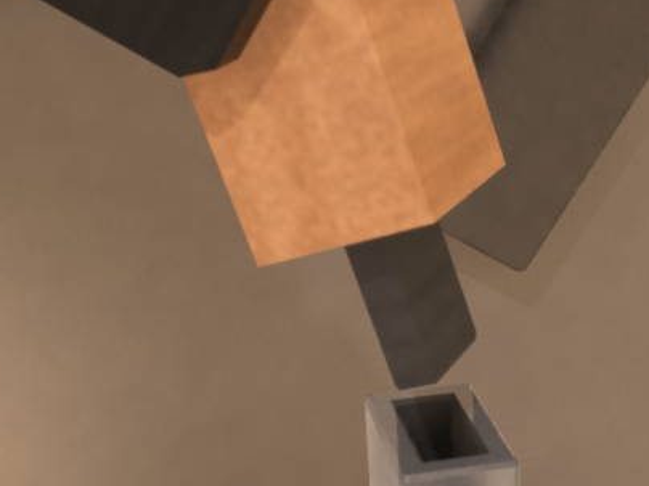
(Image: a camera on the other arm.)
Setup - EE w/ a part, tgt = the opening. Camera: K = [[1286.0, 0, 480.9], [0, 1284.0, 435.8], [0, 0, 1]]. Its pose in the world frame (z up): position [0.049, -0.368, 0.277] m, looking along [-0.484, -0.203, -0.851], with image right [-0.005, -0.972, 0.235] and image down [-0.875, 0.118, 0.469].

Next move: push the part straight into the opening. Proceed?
No. Tilt the part's tail end 17° to the right and 7° nearer to the camera, pivoting on its leading end. Turn it 34° anticlockwise, as seen from its tail end. Then slide it straight in.
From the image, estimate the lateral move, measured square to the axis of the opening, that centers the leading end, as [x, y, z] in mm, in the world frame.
[0.0, 0.3, 0.2]
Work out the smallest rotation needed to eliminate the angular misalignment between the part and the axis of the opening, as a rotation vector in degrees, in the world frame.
[-1, -10, -15]
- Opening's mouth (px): [438, 425]
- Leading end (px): [439, 363]
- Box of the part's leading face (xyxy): [399, 338, 476, 390]
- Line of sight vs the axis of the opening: 64°
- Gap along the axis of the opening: 5.5 mm
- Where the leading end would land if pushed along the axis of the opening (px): [441, 424]
